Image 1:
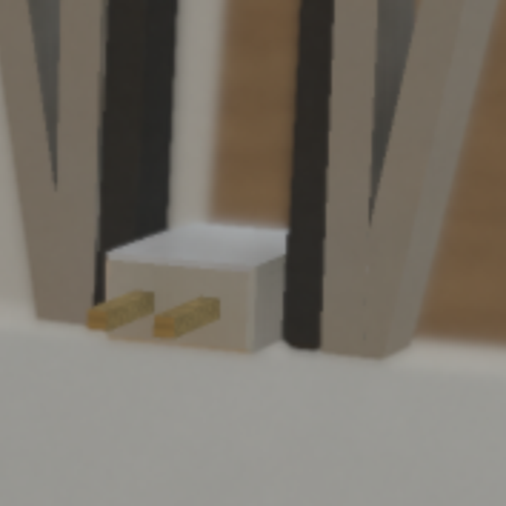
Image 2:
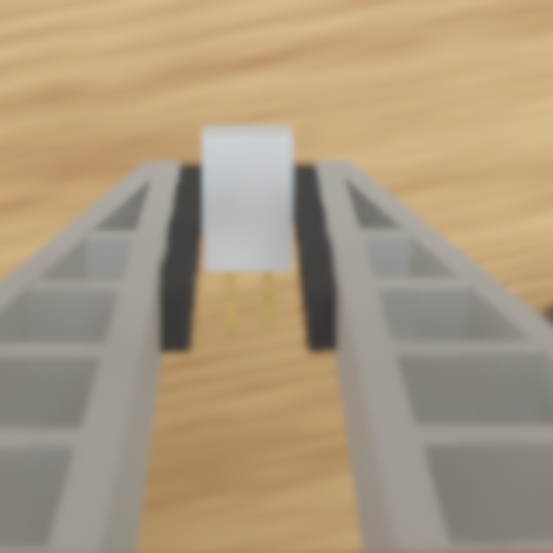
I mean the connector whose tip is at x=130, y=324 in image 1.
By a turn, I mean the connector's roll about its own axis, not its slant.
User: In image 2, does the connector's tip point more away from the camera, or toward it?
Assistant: Away
